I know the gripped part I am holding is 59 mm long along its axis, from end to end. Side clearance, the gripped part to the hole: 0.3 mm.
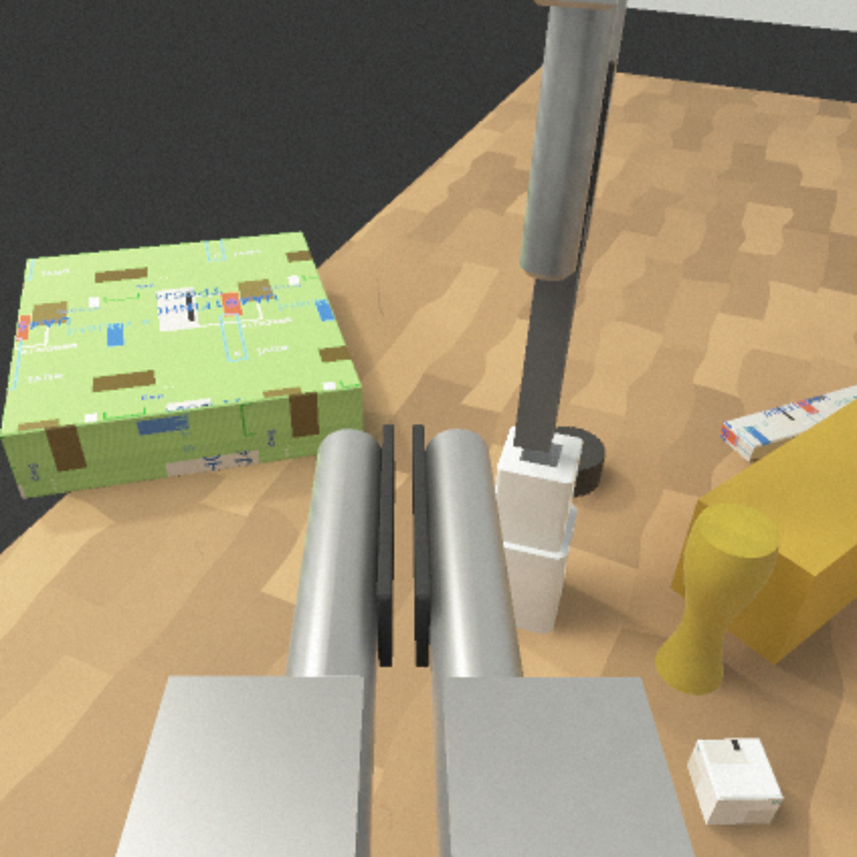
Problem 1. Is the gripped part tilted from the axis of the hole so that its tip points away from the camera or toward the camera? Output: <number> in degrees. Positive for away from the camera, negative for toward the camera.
-6.6
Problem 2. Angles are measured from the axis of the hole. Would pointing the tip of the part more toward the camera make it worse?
Yes
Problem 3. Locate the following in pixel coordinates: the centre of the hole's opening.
(541, 452)
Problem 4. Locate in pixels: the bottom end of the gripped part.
(533, 441)
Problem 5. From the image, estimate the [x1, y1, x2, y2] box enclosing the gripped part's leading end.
[512, 429, 554, 454]
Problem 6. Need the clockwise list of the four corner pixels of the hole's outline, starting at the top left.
(526, 437), (563, 444), (556, 467), (518, 460)
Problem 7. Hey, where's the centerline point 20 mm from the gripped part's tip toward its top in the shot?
(544, 370)
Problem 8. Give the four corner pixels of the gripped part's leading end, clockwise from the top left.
(519, 429), (554, 436), (548, 454), (512, 447)
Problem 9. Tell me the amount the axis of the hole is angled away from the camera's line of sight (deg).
51.7 deg
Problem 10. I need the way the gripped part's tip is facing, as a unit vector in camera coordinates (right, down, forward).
[-0.03, 0.83, 0.55]
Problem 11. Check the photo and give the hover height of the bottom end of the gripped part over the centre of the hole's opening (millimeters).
4.4 mm
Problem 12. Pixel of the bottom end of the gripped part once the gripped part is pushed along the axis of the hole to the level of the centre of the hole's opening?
(531, 455)
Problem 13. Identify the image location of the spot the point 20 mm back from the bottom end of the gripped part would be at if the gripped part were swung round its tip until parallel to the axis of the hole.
(542, 375)
